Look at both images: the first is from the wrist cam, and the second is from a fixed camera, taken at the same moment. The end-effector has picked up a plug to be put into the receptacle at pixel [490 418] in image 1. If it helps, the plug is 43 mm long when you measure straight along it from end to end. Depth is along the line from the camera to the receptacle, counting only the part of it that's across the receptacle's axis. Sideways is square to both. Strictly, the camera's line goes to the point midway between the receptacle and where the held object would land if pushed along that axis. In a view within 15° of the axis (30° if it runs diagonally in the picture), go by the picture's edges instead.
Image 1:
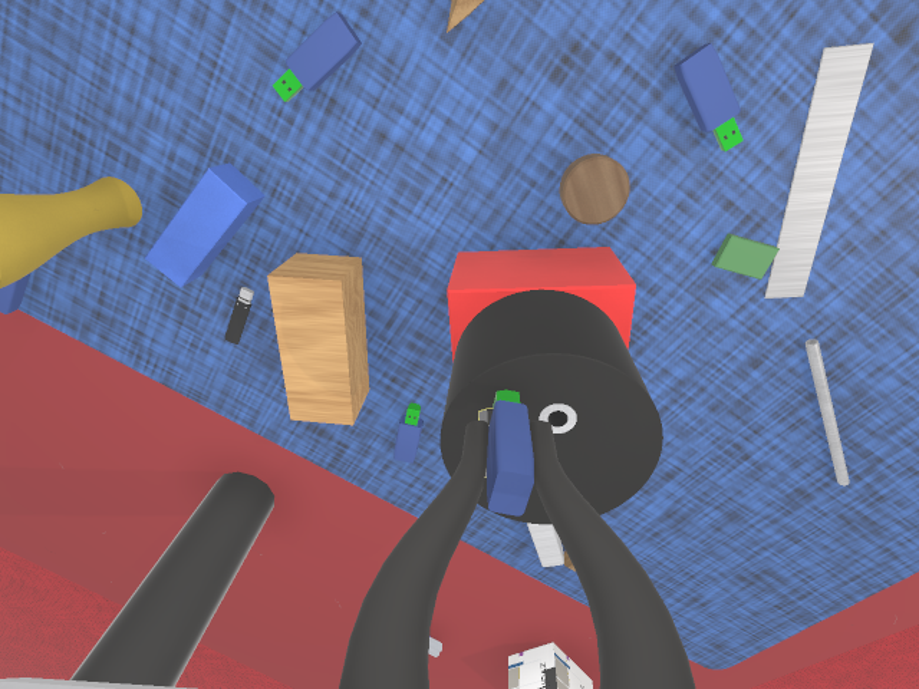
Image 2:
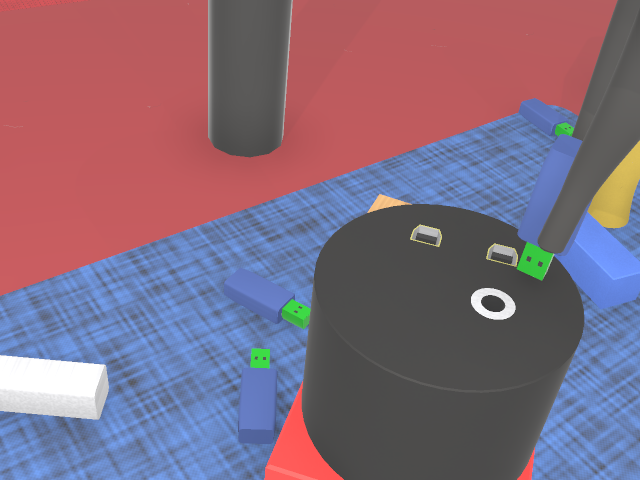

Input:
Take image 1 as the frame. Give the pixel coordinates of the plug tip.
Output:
(505, 399)
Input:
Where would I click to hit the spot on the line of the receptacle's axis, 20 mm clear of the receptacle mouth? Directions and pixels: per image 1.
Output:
(488, 458)
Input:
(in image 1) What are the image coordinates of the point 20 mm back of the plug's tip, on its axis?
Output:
(507, 436)
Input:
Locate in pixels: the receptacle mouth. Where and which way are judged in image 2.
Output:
(502, 254)
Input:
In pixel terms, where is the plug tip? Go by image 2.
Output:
(533, 268)
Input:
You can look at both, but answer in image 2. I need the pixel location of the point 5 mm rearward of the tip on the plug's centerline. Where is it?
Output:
(537, 256)
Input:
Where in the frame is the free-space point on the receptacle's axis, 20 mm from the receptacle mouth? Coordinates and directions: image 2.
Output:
(518, 202)
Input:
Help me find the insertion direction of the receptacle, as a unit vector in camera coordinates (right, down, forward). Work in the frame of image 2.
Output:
[-0.08, 0.77, 0.63]
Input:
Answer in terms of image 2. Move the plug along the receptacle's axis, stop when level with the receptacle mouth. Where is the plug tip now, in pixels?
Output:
(531, 273)
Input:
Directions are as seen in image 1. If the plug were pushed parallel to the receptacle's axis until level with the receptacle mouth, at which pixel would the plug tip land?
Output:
(505, 396)
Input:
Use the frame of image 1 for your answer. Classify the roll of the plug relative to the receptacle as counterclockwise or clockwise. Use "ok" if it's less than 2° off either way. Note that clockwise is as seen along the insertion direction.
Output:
Clockwise
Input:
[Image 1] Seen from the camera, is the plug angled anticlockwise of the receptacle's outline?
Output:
No
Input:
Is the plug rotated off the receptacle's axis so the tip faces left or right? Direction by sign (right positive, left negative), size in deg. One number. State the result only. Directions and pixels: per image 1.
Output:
-1
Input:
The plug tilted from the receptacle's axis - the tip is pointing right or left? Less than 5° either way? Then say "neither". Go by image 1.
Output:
neither
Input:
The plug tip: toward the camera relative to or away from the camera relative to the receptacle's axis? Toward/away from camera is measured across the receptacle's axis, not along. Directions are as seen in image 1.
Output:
Toward
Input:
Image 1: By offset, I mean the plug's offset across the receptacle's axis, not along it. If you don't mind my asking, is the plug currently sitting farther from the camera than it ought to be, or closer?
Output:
closer
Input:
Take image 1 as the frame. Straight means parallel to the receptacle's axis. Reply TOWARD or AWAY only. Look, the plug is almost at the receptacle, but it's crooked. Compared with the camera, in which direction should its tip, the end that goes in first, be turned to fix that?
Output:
TOWARD
